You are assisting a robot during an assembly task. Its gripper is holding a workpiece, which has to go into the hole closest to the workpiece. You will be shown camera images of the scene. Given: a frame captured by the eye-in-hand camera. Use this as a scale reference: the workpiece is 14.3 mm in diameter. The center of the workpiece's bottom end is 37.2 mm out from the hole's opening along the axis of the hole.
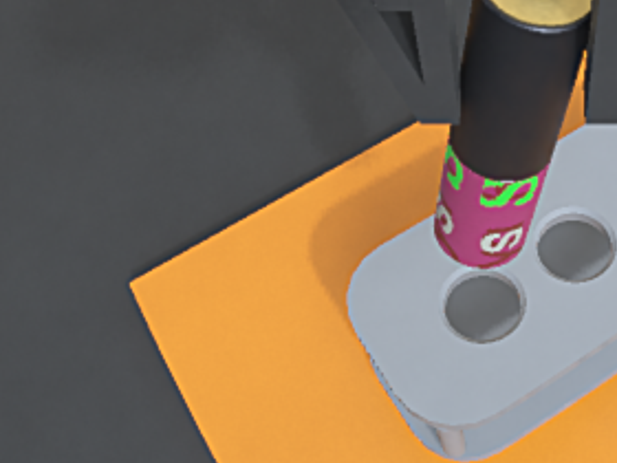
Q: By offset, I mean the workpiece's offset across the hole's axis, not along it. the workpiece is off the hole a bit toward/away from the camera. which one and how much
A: toward, 3.3 mm
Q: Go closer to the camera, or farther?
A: Farther.
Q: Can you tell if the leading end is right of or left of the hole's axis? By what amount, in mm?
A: 0.8 mm right
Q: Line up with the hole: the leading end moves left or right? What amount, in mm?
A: 0.8 mm left
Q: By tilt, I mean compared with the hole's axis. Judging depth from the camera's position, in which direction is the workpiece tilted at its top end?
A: Away from the camera's position
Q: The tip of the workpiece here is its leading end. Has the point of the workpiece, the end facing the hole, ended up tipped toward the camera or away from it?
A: Toward the camera
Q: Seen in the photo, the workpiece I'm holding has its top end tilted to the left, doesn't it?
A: No
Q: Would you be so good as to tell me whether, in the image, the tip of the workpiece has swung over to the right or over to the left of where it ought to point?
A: It has swung 11° over to the left.
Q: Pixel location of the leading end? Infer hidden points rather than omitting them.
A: [479, 230]
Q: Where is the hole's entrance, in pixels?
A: [482, 302]
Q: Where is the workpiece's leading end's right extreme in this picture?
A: [525, 230]
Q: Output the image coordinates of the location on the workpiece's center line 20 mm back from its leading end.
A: [499, 149]
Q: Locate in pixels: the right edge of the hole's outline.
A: [520, 298]
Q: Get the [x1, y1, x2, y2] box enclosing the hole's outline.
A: [443, 267, 520, 338]
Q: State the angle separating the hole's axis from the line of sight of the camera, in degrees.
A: 22
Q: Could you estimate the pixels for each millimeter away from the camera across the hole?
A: 4.8
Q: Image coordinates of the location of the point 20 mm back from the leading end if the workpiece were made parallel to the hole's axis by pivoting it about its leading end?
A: [473, 163]
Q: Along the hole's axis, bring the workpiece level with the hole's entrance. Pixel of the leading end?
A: [488, 317]
